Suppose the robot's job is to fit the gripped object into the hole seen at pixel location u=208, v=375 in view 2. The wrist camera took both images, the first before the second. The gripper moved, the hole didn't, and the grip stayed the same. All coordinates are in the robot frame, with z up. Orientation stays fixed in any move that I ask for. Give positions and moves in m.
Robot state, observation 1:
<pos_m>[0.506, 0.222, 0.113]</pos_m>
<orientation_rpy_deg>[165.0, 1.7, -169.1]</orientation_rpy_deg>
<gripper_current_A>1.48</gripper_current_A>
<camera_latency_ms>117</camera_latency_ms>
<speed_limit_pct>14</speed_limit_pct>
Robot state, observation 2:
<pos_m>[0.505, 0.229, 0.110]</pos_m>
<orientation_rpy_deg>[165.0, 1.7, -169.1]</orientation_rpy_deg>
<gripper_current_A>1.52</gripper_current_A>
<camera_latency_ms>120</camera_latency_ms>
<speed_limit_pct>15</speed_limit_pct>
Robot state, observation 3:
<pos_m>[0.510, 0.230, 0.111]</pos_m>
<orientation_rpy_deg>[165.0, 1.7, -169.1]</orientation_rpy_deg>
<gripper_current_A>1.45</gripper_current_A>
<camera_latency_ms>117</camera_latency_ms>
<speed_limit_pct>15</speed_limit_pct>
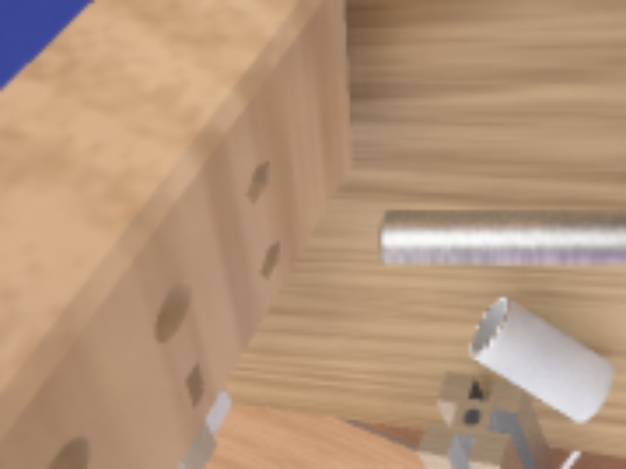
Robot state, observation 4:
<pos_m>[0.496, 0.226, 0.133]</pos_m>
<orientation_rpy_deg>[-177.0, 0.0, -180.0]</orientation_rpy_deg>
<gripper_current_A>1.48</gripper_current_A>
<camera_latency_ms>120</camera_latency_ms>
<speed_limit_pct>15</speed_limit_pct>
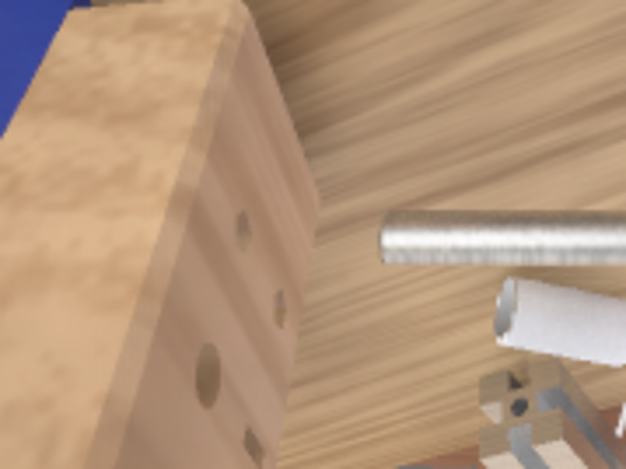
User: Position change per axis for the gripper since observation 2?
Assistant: [-0.009, -0.003, 0.023]
